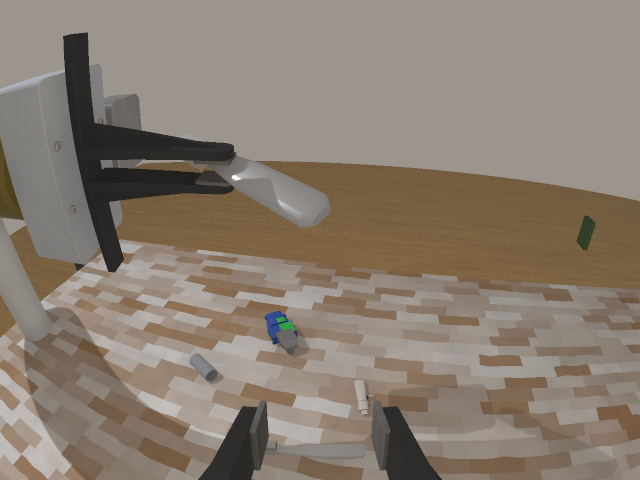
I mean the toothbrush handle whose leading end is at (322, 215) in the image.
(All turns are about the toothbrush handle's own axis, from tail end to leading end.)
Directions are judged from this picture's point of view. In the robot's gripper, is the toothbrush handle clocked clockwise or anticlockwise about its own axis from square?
anticlockwise
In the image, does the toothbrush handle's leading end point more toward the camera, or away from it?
toward
